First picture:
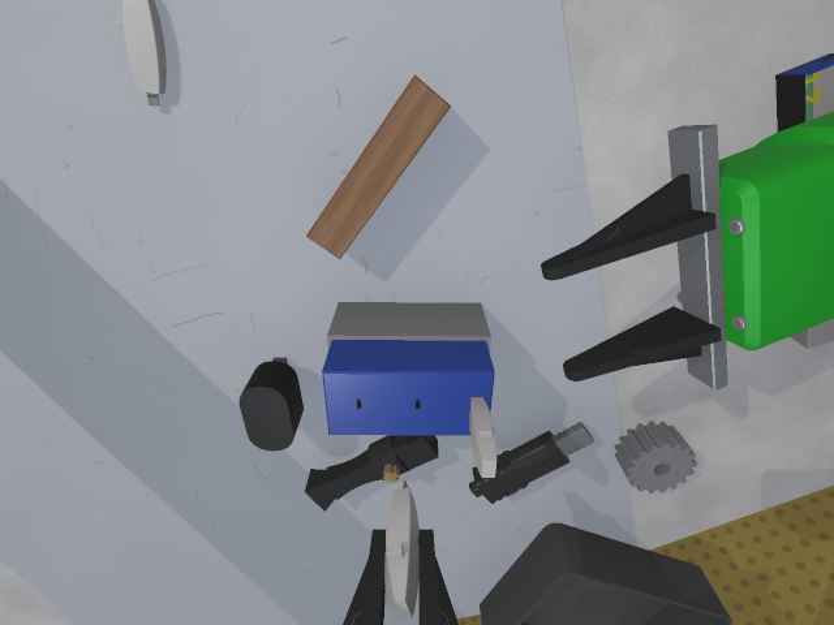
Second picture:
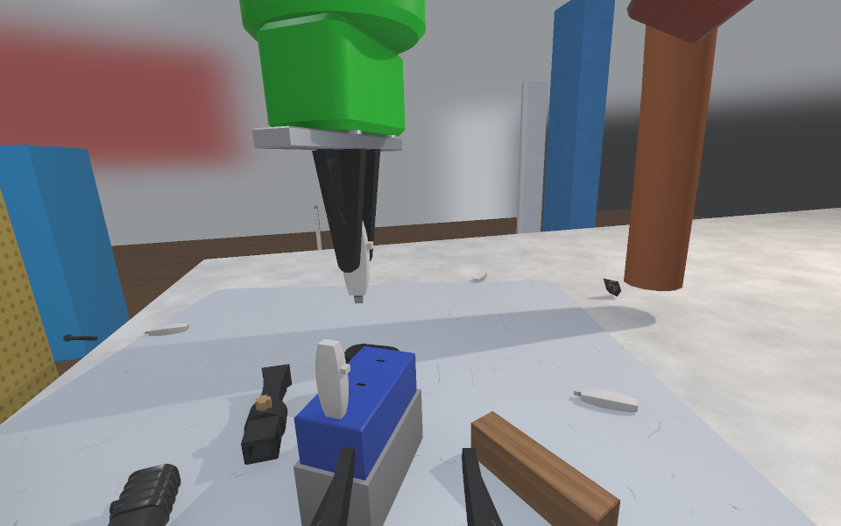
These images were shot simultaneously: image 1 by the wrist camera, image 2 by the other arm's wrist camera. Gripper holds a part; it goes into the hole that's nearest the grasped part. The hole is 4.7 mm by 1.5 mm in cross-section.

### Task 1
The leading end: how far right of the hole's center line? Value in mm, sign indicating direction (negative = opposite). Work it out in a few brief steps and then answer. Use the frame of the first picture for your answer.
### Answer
Leading end at (405, 484), hole at (417, 404)
Gap along the axis ≈ 40.3 mm
Pushed straight in, it lands at (407, 403)
Its miss has a component of 10.2 px left
Scale that way ≈ 2.52 px/mm
Offset = 10.2 / 2.52 = 4.0 mm
Final answer: -4.0
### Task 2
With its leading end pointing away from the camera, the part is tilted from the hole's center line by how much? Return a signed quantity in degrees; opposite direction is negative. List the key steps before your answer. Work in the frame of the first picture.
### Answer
If it were straight, the part would be seen about 48° from end-on
It's seen about 48° from end-on
Its rear end leans 48 - 48 = 0°
Final answer: 0
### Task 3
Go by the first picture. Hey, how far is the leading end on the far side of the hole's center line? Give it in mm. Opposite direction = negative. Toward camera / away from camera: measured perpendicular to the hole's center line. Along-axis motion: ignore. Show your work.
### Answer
The first picture: leading end at (405, 484), hole at (417, 404)
The second picture: leading end at (358, 303), hole at (360, 384)
Let g be the gap along the axis, d the offset away from the first picture's camera, and s the offset to the right in the first picture
s ≈ -4.0 mm
In the first picture it looks 25.0 mm out along the axis: 0.62 g + 0.78 d + 0.01 s = 25.0
In the second picture it looks 2.1 mm across the axis (right is positive): -0.87 d - 0.49 s = 2.1
Solving: g = 40.6 mm, d = -0.2 mm
Final answer: -0.2
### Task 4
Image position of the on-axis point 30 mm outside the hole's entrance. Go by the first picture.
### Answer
(418, 460)
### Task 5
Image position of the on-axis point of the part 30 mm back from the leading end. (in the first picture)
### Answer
(401, 577)
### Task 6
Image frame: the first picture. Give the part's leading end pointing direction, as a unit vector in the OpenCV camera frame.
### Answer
[0.02, -0.45, 0.89]
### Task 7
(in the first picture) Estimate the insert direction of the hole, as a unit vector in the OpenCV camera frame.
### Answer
[-0.01, -0.45, 0.89]
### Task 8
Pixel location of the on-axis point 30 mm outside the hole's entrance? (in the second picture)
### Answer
(356, 327)
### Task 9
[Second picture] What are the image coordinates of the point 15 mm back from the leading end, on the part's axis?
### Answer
(356, 271)
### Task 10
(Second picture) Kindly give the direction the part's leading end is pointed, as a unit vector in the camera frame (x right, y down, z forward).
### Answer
[0.02, 0.97, 0.24]
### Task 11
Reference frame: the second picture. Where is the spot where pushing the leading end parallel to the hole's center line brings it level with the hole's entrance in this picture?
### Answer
(364, 380)
